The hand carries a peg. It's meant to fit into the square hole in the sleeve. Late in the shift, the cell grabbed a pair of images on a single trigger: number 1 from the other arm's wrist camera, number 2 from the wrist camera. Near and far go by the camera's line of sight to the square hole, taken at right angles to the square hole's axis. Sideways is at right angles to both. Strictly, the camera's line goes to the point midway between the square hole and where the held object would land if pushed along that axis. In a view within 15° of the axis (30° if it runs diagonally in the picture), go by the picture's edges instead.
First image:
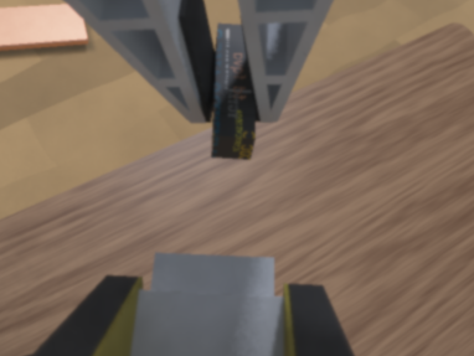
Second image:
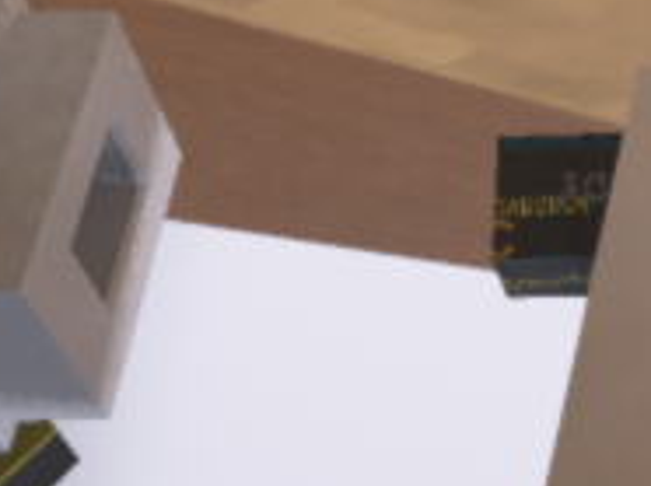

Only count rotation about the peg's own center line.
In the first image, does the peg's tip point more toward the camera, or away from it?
toward

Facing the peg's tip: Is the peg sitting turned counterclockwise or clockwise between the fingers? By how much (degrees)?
12 degrees clockwise
